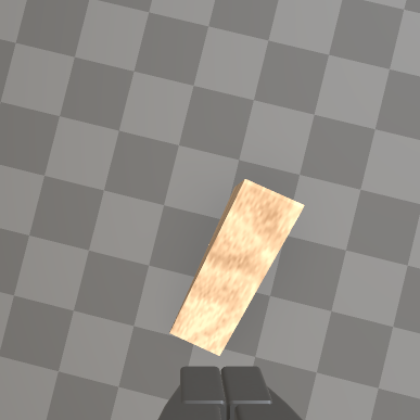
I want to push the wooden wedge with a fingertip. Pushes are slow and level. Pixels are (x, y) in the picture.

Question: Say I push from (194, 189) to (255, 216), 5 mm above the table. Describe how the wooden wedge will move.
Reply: It slides, and turns clockwise by about 40° (seen from above).
